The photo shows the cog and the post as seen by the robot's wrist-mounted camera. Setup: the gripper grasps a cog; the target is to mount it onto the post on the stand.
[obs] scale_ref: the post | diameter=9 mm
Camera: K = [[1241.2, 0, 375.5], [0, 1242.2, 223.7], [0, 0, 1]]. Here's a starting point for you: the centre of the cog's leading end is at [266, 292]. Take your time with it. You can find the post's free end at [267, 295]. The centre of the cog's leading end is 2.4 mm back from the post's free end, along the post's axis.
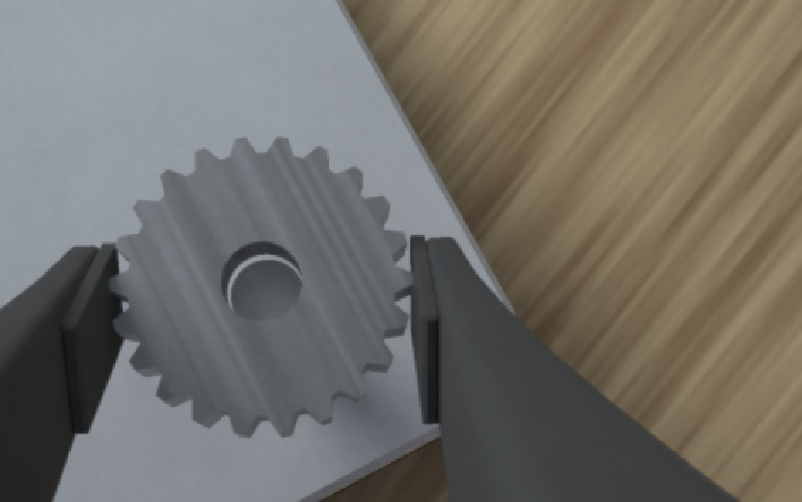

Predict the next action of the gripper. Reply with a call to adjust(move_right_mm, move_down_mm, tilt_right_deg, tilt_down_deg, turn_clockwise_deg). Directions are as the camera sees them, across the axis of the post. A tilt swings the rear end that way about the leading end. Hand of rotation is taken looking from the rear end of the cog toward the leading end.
adjust(0.0, -0.1, 0, 0, 0)

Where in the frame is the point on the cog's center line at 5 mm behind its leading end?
[263, 285]

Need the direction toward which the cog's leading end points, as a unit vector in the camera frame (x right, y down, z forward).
[-0.02, 0.23, 0.97]

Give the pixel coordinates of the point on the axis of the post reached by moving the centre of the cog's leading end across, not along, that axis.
[266, 292]
